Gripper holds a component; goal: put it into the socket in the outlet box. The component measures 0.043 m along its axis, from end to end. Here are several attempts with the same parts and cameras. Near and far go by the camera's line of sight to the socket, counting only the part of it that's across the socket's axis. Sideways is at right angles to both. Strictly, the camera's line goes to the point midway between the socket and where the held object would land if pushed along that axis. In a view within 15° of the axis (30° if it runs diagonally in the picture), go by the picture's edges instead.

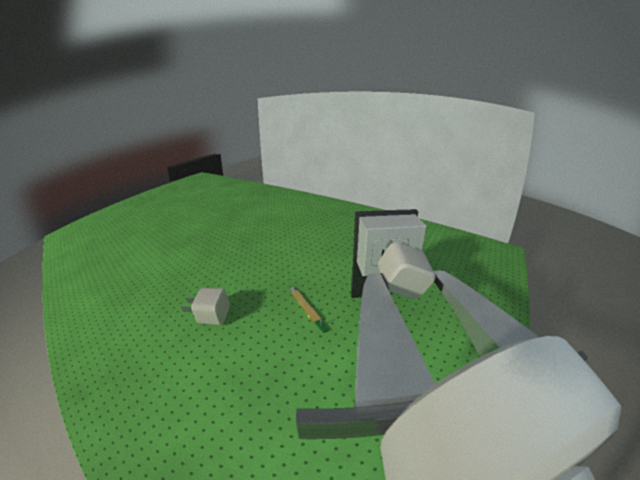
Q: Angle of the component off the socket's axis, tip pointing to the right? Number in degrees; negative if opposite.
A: 7.5
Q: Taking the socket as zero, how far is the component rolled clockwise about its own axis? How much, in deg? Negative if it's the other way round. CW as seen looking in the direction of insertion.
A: 23.8
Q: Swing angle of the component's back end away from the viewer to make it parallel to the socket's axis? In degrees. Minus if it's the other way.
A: -1.6
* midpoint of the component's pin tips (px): (395, 245)
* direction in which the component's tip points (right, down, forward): [-0.01, -0.56, 0.83]

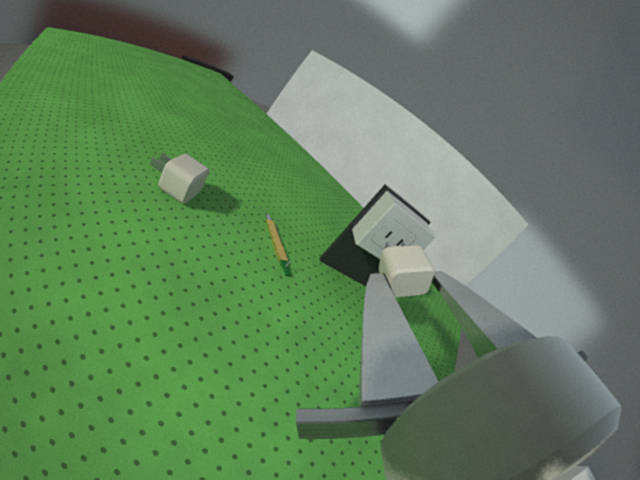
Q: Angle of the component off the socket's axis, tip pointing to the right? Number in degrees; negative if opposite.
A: -0.9
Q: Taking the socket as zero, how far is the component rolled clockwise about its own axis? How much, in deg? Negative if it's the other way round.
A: -36.5
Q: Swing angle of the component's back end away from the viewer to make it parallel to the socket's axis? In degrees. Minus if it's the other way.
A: -1.8
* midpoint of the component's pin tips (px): (394, 245)
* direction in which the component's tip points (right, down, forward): [-0.05, -0.57, 0.82]

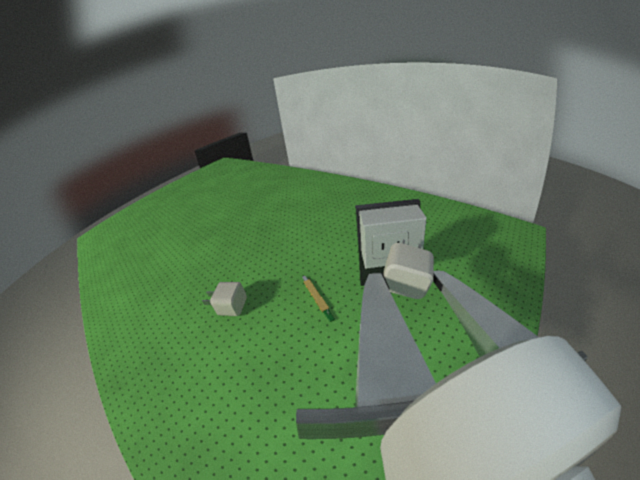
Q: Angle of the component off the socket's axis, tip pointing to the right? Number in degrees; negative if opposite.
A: 18.6
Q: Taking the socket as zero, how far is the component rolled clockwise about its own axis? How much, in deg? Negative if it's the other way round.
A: 13.1
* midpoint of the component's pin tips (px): (411, 245)
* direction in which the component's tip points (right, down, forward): [0.33, -0.57, 0.75]

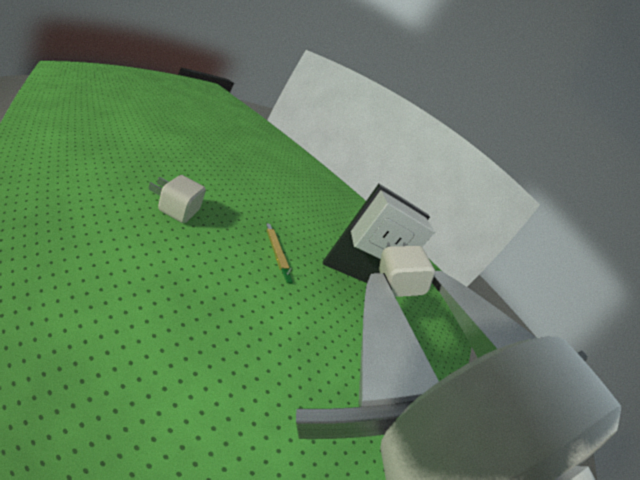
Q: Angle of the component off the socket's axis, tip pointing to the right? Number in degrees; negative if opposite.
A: 0.0
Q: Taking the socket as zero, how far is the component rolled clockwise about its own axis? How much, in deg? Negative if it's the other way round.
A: -30.1
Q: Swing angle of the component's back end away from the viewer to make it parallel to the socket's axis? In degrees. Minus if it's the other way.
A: 0.0
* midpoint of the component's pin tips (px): (395, 245)
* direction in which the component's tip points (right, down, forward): [-0.01, -0.56, 0.83]

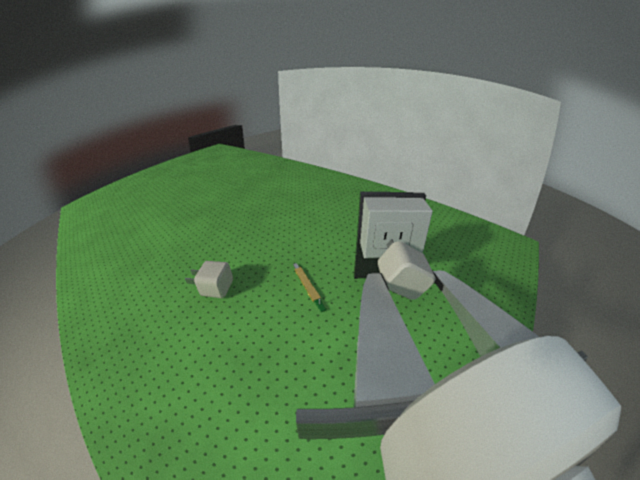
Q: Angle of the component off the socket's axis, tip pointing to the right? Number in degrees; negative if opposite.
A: 0.0
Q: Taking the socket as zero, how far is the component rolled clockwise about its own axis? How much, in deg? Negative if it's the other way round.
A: 31.0
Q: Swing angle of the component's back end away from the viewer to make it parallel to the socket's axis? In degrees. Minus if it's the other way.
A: 0.0
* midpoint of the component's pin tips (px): (395, 245)
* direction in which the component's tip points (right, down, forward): [-0.01, -0.56, 0.83]

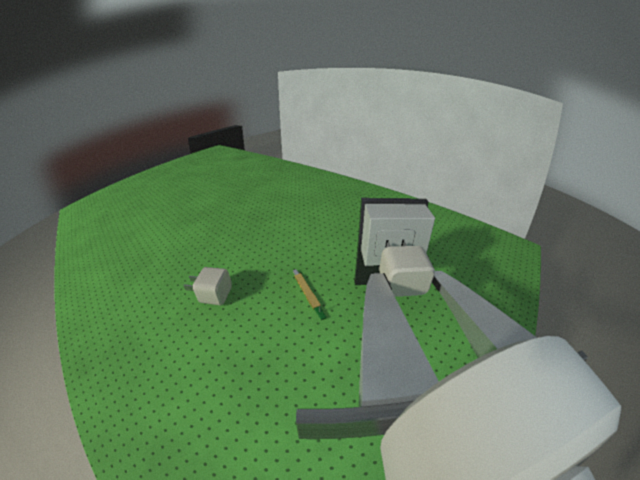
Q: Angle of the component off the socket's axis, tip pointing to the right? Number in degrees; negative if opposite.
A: 0.0
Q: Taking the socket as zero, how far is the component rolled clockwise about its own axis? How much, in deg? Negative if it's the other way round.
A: 0.0
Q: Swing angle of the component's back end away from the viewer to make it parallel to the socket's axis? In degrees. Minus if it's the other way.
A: 0.0
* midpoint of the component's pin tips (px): (395, 245)
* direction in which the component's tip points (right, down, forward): [-0.01, -0.56, 0.83]

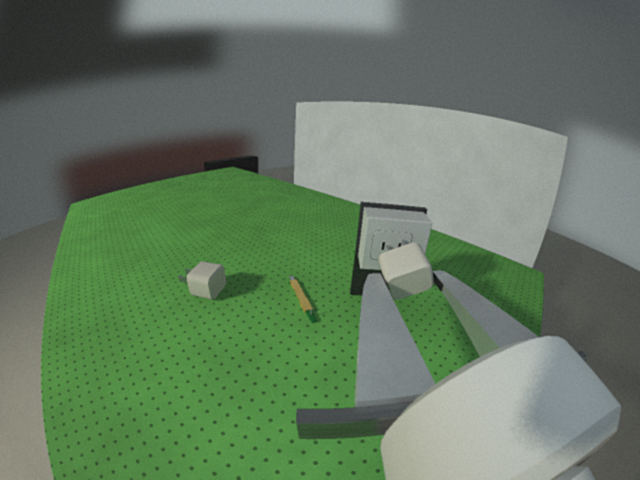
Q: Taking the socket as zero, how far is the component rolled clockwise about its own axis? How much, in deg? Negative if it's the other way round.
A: -25.1
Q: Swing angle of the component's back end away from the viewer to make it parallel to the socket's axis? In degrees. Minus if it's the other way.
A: -9.4
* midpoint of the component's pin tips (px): (395, 245)
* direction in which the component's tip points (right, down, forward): [-0.01, -0.56, 0.83]
